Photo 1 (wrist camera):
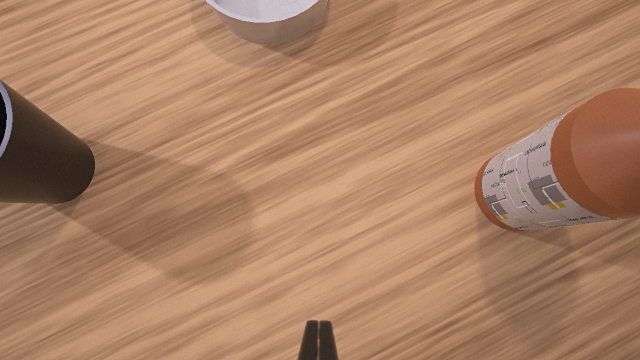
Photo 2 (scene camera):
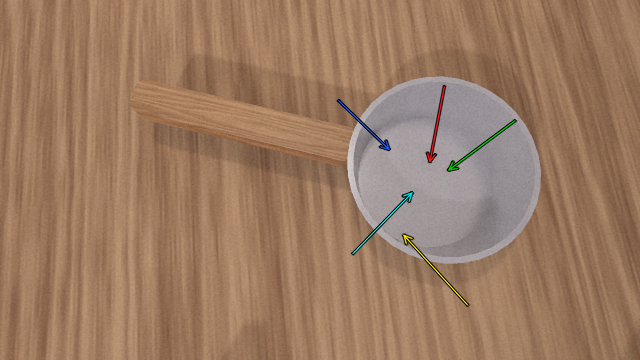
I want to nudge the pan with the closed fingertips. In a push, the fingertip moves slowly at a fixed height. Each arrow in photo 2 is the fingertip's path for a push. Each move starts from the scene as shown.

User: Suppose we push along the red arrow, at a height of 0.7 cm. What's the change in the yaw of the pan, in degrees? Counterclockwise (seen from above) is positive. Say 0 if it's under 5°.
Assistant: -22

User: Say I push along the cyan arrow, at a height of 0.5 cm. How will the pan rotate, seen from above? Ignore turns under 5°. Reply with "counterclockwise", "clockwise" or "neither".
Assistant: counterclockwise
